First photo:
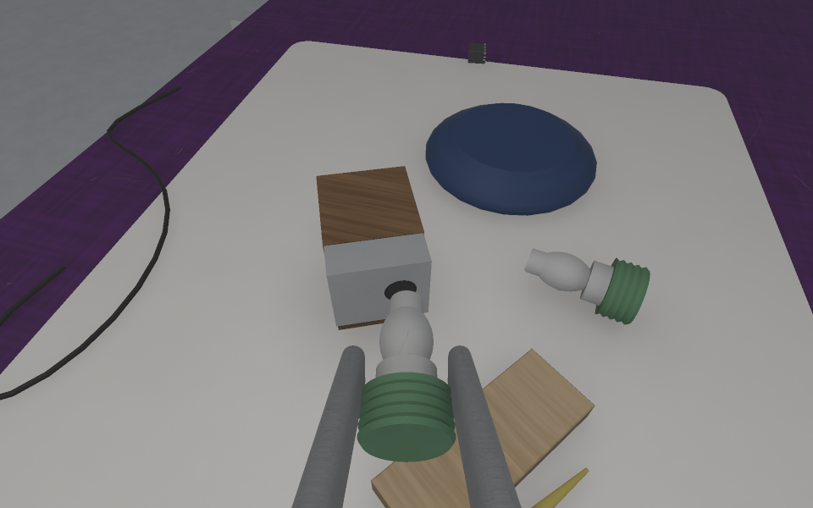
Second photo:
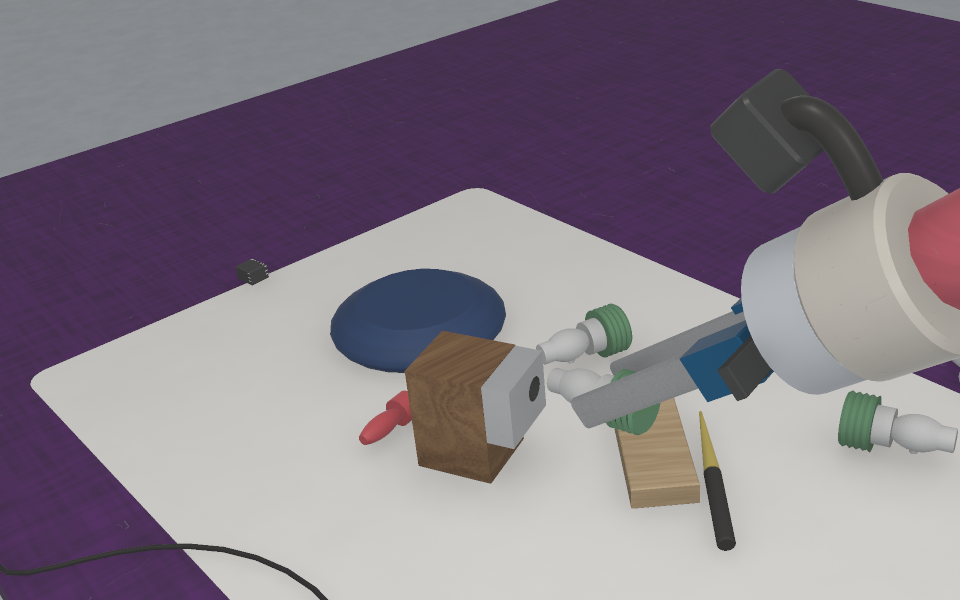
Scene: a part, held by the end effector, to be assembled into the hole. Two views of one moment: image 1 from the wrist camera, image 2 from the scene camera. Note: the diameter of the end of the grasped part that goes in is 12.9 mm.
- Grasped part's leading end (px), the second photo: [553, 379]
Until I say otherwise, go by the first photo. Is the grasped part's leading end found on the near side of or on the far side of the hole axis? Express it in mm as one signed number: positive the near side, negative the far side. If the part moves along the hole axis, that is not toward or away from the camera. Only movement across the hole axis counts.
8.2
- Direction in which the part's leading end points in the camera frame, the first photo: [0.00, -0.71, 0.70]
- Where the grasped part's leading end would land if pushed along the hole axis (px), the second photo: [533, 375]
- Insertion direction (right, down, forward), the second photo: [-0.89, -0.16, 0.43]
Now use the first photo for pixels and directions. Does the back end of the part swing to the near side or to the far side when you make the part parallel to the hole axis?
Far side
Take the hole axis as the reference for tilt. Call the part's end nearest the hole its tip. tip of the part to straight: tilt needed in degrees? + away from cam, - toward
-4°
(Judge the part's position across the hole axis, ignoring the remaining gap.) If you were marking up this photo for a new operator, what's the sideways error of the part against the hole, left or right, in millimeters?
Right, 1.4 mm
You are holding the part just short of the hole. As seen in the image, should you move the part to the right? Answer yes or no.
No
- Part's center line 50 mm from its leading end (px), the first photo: [406, 426]
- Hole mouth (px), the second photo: [534, 388]
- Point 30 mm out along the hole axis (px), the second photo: [587, 399]
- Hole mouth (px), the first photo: [400, 290]
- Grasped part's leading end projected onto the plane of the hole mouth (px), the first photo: [401, 278]
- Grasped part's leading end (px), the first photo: [406, 300]
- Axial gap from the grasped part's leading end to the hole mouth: 11.3 mm
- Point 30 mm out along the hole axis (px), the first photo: [414, 354]
